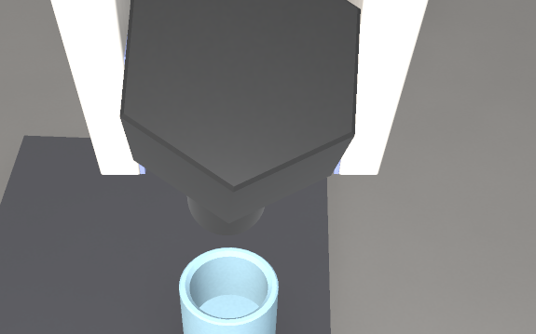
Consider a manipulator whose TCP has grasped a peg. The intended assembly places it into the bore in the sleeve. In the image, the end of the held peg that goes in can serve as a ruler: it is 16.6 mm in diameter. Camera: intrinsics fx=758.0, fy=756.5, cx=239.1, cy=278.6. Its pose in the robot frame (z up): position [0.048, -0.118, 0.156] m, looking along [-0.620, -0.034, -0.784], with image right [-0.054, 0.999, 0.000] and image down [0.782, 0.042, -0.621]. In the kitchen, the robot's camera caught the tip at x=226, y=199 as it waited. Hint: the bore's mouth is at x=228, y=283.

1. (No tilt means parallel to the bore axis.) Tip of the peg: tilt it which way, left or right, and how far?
1.9° to the right
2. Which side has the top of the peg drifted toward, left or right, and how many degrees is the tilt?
Right, 1.9°
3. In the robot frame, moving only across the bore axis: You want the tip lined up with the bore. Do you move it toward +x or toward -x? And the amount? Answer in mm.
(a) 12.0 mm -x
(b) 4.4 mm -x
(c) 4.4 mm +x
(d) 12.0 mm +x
d
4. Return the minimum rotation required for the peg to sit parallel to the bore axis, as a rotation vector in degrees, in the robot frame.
[4, -30, 0]
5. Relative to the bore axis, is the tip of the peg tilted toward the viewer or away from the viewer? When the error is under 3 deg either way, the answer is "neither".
Away
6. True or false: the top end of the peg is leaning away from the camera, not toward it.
False
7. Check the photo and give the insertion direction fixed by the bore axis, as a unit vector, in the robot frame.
[0.00, 0.00, -1.00]
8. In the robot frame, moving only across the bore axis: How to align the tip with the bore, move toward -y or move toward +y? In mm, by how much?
1.1 mm +y
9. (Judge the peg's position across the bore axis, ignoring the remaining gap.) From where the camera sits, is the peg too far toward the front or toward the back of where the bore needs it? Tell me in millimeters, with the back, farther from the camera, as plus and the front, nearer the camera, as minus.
+12.1 mm
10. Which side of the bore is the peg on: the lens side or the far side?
the far side
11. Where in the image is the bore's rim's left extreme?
x=189, y=284
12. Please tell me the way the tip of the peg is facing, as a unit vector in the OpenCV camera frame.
[-0.05, 0.14, 0.99]
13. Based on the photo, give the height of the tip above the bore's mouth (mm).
13.8
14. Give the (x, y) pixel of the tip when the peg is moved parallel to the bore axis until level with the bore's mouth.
x=227, y=242
